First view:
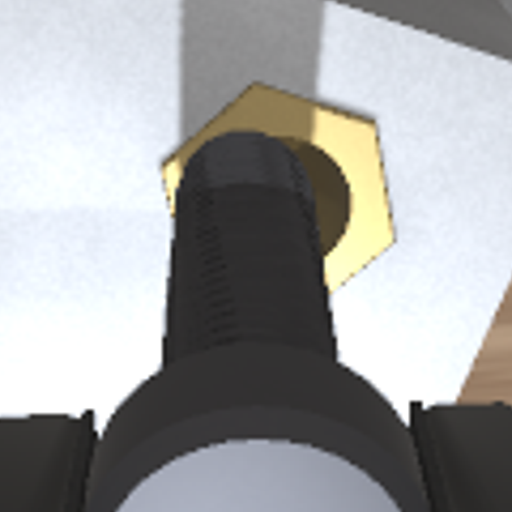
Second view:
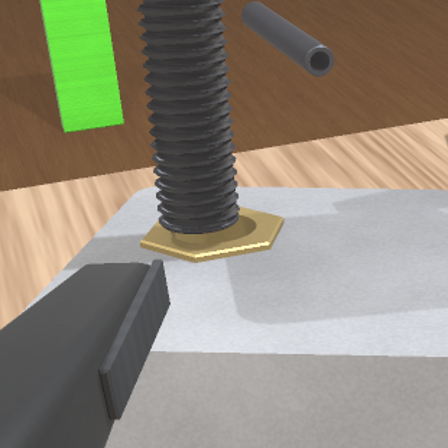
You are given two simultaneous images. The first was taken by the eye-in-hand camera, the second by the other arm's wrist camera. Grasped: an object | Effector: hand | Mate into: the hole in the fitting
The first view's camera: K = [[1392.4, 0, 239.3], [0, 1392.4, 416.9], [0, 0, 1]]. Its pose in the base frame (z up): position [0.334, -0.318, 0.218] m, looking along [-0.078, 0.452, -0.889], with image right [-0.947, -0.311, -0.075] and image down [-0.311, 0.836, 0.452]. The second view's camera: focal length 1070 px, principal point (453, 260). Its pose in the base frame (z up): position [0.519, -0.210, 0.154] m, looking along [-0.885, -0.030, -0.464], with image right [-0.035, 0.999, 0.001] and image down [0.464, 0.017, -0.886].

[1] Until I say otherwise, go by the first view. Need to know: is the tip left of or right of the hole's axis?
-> left
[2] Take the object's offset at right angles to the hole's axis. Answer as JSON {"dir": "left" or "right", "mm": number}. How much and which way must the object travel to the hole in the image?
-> {"dir": "right", "mm": 4.1}
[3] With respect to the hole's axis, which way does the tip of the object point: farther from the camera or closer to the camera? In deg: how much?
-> 0°
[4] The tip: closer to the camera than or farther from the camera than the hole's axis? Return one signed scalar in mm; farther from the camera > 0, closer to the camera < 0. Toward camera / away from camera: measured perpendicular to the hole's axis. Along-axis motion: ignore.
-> -3.1
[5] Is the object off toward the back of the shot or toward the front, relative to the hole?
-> Toward the front
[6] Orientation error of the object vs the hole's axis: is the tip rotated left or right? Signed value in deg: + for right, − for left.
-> 0
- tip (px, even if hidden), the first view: (244, 194)
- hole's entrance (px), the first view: (279, 206)
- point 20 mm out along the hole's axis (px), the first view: (286, 271)
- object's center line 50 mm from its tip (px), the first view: (251, 395)
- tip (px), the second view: (199, 221)
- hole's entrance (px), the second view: (213, 227)
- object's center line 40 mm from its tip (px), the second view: (182, 17)
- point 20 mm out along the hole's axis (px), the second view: (205, 132)
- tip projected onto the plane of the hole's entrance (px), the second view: (201, 236)
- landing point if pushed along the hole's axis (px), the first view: (243, 184)
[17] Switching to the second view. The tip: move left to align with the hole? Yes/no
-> no
